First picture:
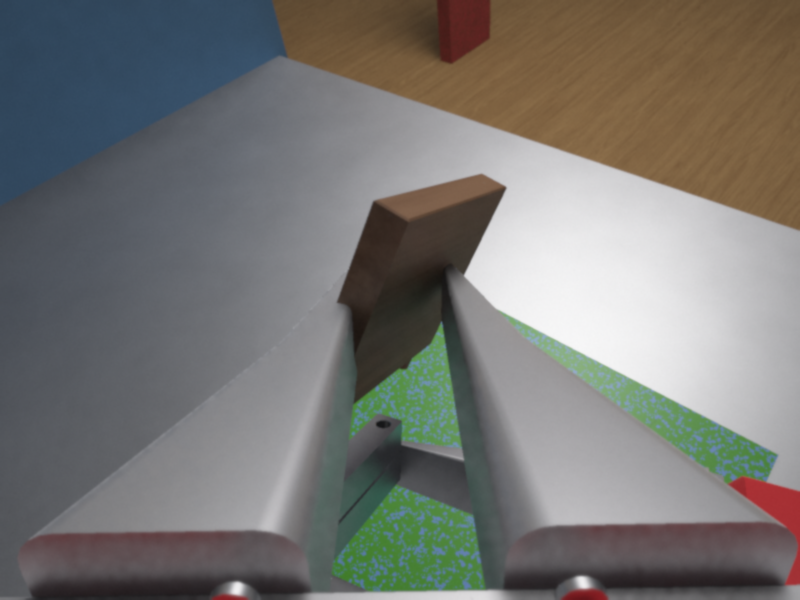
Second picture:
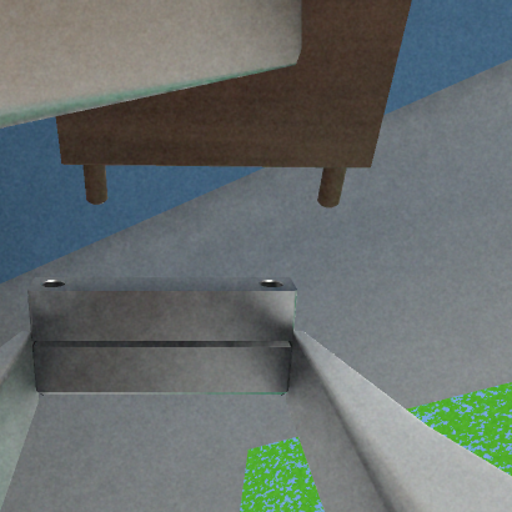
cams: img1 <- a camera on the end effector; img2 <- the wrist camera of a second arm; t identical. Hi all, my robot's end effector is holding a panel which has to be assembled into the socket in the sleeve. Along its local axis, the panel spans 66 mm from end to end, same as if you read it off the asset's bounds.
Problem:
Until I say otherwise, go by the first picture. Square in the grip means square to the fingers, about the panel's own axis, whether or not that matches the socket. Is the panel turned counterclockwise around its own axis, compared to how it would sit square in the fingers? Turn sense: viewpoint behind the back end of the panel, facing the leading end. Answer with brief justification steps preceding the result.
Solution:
Across its leading end, its midline runs from (357,392) to (368,400)
Square in the fingers, that would run from (356,394) to (369,398)
So it's rolled about 32° clockwise
Final answer: No
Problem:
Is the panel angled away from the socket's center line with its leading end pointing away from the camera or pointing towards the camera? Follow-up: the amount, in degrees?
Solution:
Away, 12°
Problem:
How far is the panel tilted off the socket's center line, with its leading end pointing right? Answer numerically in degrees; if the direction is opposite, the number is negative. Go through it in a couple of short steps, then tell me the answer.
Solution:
Leading end at (363,396)
50 mm back along its center line: (426,250)
If it were straight, that would be at (362,226)
The difference has a component of 61.4 px right
At about 3.96 px/mm, that's 61.4 / 3.96 = 15.5 mm
Its back end leans asin(15.5 / 50) = 18° that way, so its leading end points left
Final answer: -18
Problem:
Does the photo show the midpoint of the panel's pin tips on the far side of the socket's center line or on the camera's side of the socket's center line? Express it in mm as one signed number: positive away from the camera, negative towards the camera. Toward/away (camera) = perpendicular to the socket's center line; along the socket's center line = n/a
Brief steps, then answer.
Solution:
The first picture: leading end at (363,396), socket at (344,462)
The second picture: leading end at (212,202), socket at (162,283)
Let g be the gap along the axis, d the offset away from the first picture's camera, and s the offset to the right in the first picture
s ≈ 5.5 mm
In the first picture it looks 18.0 mm out along the axis: 0.8 g + 0.6 d - 0.01 s = 18.0
In the second picture it looks 9.7 mm across the axis (right is positive): 0.84 d + 0.54 s = 9.7
Solving: g = 16.6 mm, d = 8.0 mm
Final answer: 8.0
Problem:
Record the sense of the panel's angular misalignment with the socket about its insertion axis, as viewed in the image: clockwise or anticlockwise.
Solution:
clockwise
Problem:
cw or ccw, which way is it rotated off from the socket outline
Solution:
cw
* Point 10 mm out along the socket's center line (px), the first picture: (343,432)
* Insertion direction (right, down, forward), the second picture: [0.00, 0.91, 0.43]
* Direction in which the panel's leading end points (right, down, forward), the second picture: [0.00, 0.68, 0.73]
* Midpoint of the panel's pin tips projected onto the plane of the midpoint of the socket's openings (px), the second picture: (209,284)
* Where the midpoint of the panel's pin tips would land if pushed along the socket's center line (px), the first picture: (363,444)
